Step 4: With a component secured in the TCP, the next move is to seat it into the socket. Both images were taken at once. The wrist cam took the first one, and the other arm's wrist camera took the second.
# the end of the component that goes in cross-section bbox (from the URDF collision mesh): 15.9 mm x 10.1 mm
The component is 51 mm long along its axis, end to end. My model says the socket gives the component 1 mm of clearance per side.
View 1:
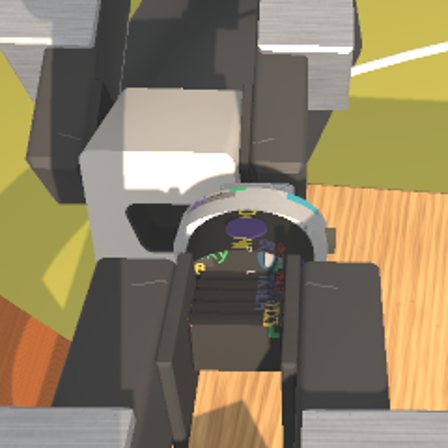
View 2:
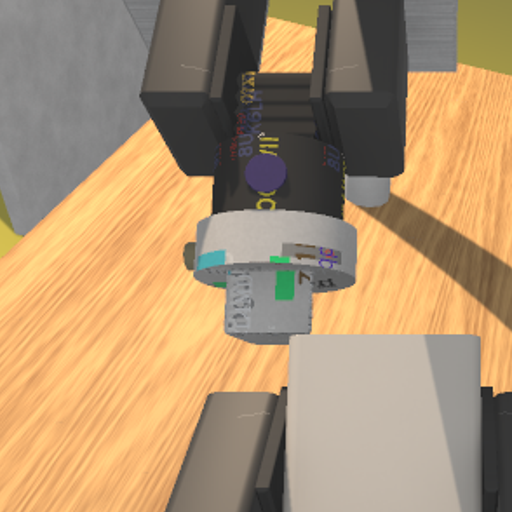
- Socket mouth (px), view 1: [169, 228]
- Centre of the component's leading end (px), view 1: [258, 202]
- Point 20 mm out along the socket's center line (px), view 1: [152, 277]
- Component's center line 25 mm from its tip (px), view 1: [249, 262]
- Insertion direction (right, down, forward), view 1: [-0.03, -0.53, 0.85]
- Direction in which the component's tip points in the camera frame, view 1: [-0.03, -0.53, 0.85]
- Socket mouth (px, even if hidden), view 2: [387, 357]
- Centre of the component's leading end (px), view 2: [273, 339]
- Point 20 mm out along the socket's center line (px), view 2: [389, 261]
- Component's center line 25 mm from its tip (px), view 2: [278, 212]
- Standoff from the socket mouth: 1.8 mm
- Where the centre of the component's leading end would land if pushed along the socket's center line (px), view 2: [272, 348]
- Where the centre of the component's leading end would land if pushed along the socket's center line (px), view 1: [258, 198]

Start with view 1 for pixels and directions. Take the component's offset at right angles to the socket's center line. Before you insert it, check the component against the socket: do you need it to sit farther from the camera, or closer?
Farther

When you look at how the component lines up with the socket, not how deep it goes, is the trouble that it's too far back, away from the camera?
No
